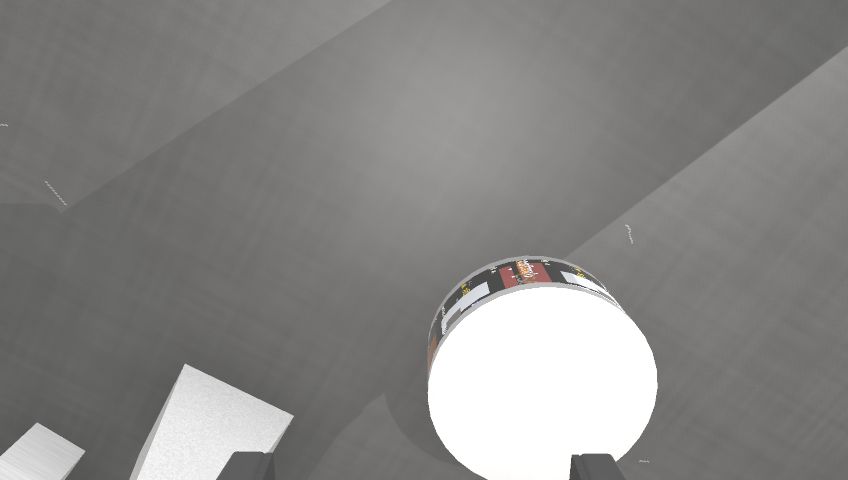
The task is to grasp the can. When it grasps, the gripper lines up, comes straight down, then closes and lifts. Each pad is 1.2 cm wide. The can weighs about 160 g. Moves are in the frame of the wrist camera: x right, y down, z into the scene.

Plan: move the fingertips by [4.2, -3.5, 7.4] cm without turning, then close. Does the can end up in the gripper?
No.

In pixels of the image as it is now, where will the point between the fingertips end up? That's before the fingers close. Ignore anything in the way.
[545, 287]
